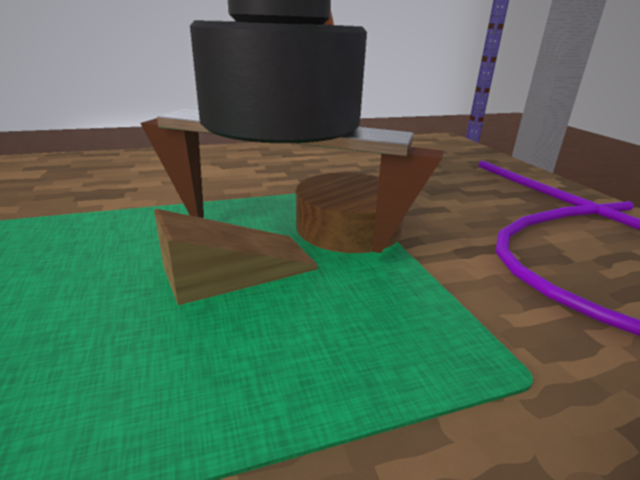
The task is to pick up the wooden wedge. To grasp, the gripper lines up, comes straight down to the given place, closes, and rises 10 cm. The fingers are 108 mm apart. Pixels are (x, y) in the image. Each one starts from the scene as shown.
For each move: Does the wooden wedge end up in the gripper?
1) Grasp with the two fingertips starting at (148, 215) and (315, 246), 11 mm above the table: No.
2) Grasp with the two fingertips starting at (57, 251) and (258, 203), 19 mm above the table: No.
